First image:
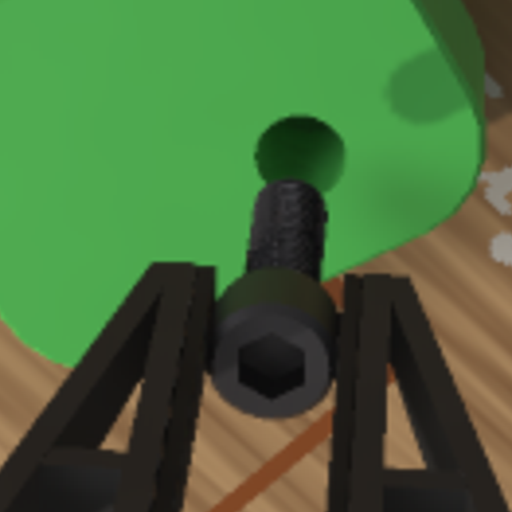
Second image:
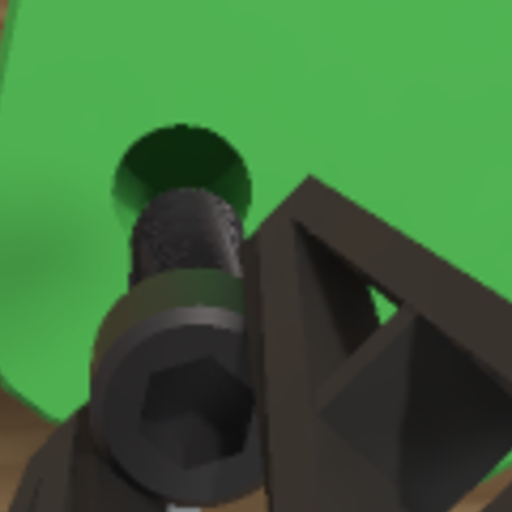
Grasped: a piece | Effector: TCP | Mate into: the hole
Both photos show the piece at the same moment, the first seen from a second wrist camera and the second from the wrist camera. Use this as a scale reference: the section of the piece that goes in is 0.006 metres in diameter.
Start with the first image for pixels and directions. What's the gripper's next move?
It's lined up and straight, so slide it straight in.
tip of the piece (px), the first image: (290,210)
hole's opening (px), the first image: (300,157)
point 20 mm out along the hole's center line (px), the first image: (286,273)
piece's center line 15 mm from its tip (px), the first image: (279,301)
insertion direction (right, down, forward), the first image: [0.06, -0.33, 0.94]
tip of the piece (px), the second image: (187,241)
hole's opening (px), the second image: (181,192)
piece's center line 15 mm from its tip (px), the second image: (192,340)
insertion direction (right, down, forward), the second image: [0.02, -0.29, 0.96]
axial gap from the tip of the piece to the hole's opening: 9.6 mm
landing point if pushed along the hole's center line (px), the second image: (185,188)
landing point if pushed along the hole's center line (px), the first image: (297,157)
